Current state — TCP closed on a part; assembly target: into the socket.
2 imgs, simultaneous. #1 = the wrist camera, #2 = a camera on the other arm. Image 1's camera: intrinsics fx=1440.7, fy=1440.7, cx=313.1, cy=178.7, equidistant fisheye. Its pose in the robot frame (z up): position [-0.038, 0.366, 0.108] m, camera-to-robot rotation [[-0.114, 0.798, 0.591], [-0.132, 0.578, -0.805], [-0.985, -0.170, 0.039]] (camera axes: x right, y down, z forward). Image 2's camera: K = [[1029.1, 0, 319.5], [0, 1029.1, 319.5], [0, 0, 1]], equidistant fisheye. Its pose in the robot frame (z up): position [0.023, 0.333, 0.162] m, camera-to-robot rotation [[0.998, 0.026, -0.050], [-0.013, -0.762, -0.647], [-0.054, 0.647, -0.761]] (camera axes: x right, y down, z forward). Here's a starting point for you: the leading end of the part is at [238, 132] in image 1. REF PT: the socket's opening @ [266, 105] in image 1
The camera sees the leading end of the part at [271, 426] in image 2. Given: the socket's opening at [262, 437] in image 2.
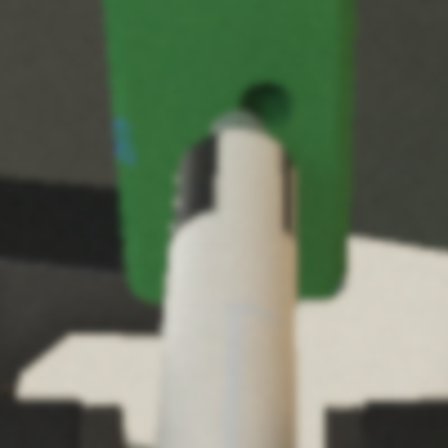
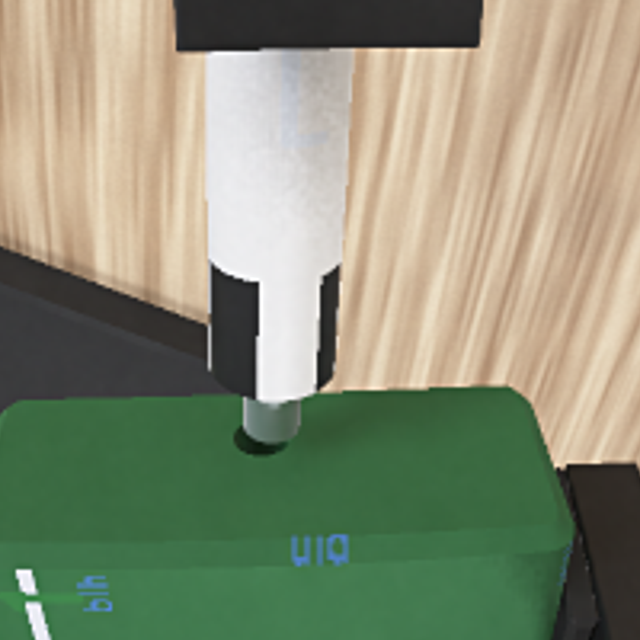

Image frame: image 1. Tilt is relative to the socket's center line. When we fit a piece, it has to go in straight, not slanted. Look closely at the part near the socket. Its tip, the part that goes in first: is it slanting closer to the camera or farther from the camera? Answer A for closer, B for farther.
A

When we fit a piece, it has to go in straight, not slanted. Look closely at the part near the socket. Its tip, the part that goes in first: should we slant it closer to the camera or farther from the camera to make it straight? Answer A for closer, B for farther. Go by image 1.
B

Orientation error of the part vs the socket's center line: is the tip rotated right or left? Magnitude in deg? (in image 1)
0°

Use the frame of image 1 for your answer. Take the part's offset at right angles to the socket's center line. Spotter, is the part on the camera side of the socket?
No

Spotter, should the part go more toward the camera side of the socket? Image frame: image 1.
Yes

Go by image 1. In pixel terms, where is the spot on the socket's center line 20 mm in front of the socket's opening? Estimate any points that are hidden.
[260, 299]

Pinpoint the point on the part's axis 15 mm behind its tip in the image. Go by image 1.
[232, 286]

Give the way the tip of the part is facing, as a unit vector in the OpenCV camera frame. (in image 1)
[-0.01, -0.63, 0.77]

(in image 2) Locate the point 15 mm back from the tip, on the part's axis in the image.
[276, 210]

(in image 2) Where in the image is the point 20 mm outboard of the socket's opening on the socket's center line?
[250, 153]

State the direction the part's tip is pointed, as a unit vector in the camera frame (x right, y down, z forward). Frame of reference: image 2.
[-0.04, 0.85, 0.53]

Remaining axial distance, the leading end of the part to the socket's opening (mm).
2.3 mm

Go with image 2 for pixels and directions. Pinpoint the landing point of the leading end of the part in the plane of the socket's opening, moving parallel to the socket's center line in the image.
[272, 454]

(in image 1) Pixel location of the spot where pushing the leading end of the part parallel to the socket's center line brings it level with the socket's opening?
[239, 113]

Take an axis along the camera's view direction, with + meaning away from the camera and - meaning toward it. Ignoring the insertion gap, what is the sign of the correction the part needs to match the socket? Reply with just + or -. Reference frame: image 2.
+

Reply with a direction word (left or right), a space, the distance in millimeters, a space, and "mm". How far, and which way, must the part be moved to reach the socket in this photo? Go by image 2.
left 0.6 mm
